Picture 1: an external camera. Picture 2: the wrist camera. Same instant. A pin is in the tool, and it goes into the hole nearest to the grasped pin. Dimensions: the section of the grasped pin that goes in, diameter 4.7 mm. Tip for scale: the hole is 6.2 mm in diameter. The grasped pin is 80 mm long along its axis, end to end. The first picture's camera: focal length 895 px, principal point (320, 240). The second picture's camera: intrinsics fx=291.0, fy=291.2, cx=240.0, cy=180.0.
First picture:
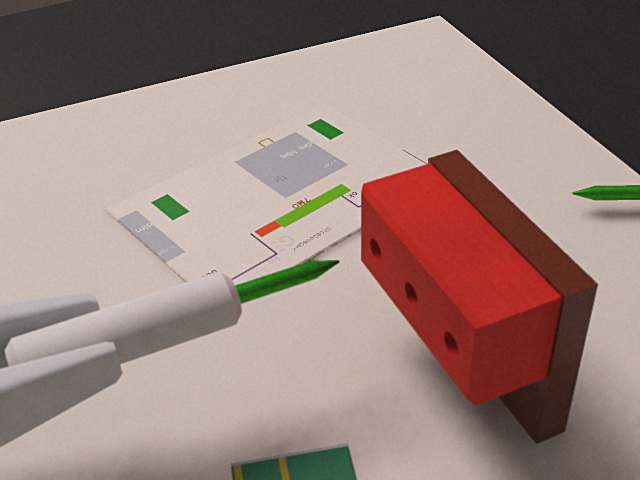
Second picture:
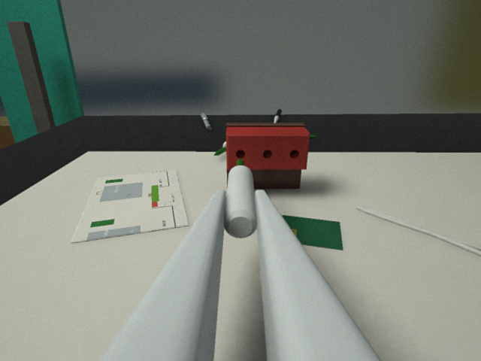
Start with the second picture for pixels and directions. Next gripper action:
It's lined up and straight, so push it straight in.
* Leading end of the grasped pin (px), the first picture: (339, 261)
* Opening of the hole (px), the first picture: (375, 249)
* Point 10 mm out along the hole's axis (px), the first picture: (339, 261)
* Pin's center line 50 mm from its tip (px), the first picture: (142, 326)
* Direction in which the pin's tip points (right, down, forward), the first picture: [0.91, -0.29, 0.30]
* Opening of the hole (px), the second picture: (240, 154)
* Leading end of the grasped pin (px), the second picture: (240, 158)
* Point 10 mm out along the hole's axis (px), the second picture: (240, 159)
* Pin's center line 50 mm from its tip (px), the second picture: (240, 193)
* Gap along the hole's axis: 10.1 mm
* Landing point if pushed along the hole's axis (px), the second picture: (240, 154)
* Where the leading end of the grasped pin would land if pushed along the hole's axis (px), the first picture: (375, 249)

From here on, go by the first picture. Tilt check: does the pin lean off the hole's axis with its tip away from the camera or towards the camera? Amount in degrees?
Towards, 0.2°
